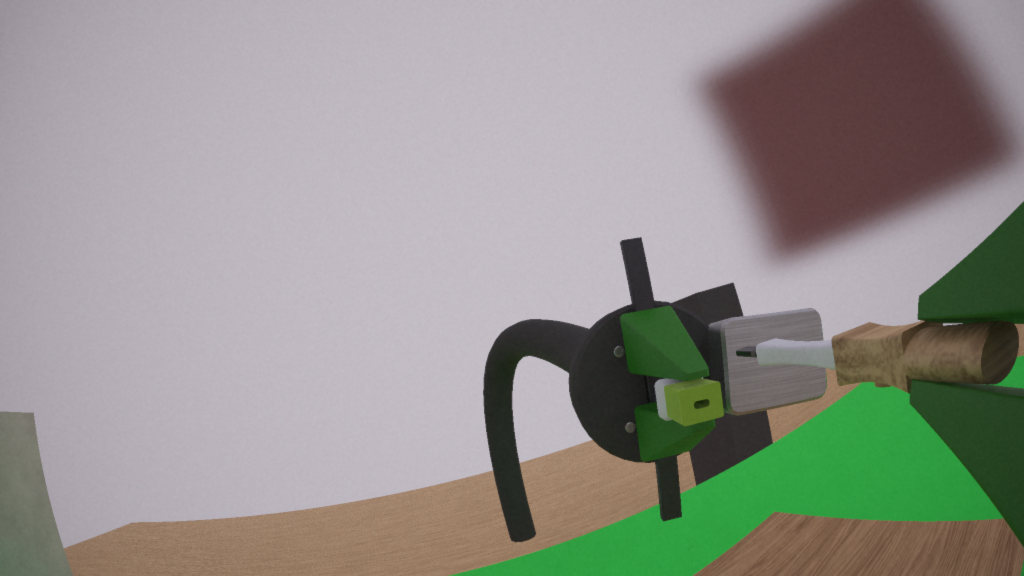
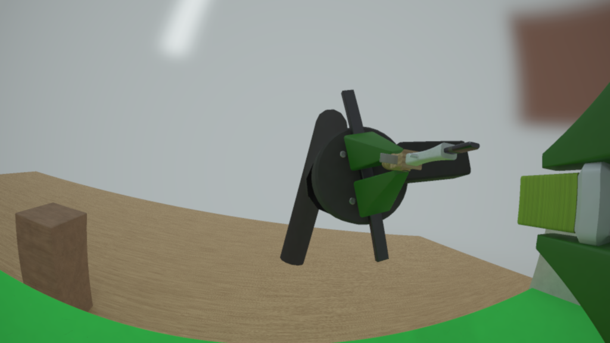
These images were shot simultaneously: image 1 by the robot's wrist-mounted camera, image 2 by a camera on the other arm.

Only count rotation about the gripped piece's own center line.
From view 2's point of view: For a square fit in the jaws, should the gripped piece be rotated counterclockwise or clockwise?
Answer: Counterclockwise
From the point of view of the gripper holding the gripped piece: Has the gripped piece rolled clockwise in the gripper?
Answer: No
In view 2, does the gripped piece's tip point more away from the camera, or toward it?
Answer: Toward
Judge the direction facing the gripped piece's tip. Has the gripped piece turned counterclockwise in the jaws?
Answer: No
